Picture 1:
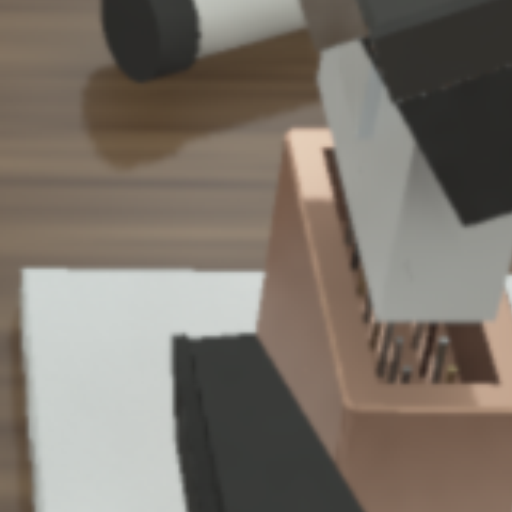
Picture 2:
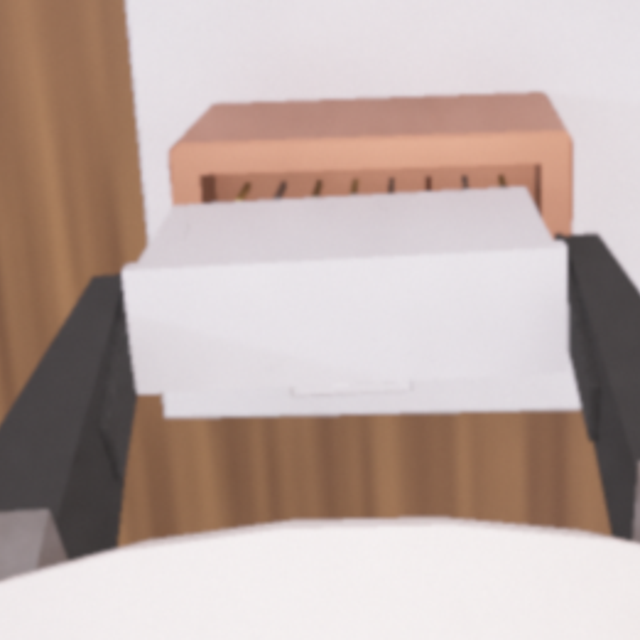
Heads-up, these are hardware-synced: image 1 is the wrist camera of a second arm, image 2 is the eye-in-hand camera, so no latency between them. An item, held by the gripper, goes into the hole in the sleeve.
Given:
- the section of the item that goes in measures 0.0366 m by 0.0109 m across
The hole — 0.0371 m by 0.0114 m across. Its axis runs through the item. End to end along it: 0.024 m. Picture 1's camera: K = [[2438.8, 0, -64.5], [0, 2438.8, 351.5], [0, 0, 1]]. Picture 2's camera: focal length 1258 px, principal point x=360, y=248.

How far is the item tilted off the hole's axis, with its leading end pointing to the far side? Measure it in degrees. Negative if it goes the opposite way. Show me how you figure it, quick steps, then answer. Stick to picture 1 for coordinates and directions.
Leading end at x=401, y=196
10 mm back along its center line: x=418, y=113
If it were straight, that would be at x=417, y=110
The difference has a component of 2.3 px to the near side
At about 5.96 px/mm, that's 2.3 / 5.96 = 0.4 mm
Its back end leans asin(0.4 / 10) = 2° that way, so its leading end points to the far side
So: 2
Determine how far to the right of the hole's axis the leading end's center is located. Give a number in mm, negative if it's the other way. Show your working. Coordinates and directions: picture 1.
Leading end at x=401, y=196, hole at x=405, y=258
Gap along the axis ≈ 6.1 mm
Pushed straight in, it lands at x=391, y=246
Its miss has a component of 16.6 px left
Scale that way ≈ 10.41 px/mm
Offset = 16.6 / 10.41 = 1.6 mm
So: -1.6
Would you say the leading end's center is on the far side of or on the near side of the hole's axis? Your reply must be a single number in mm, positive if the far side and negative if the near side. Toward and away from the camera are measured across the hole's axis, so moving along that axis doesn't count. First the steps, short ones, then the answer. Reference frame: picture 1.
Picture 1: leading end at x=401, y=196, hole at x=405, y=258
Picture 2: leading end at x=351, y=246, hole at x=371, y=220
Let g be the gap along the axis, d the offset away from picture 1's camera, and s the offset to the right in picture 1
s ≈ -1.6 mm
In picture 1 it looks 5.8 mm out along the axis: 0.8 g + 0.6 d = 5.8
In picture 2 it looks -1.6 mm across the axis (right is positive): -1.0 d + 0.09 s = -1.6
Solving: g = 6.2 mm, d = 1.5 mm
So: 1.5
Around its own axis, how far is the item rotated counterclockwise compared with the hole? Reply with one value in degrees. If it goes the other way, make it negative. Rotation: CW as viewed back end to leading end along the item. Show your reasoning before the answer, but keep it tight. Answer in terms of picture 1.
Across its leading end, its midline runs from x=344, y=196 to x=457, y=196
Matched to the hole, that would run from x=344, y=195 to x=457, y=197
So it's rolled about 1° counterclockwise
So: 1
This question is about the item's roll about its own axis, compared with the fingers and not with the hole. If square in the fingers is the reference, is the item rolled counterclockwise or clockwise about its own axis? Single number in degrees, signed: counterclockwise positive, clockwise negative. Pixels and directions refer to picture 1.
-2
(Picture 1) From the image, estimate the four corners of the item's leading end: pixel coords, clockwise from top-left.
x=317, y=82, x=423, y=83, x=495, y=324, x=376, y=323
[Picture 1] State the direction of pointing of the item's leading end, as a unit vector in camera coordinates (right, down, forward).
[-0.04, 0.73, 0.68]
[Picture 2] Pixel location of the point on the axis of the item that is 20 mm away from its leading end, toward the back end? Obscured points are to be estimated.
x=348, y=307
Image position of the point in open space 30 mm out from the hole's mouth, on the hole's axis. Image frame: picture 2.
x=357, y=310
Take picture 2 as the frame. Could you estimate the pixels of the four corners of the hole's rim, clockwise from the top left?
x=199, y=174, x=541, y=163, x=541, y=265, x=207, y=274
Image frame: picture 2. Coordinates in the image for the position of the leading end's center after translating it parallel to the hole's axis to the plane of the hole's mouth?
x=354, y=230
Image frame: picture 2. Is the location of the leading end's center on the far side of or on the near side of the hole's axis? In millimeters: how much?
Far side, 1.5 mm
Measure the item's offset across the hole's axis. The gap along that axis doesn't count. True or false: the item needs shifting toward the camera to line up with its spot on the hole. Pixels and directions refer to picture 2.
True
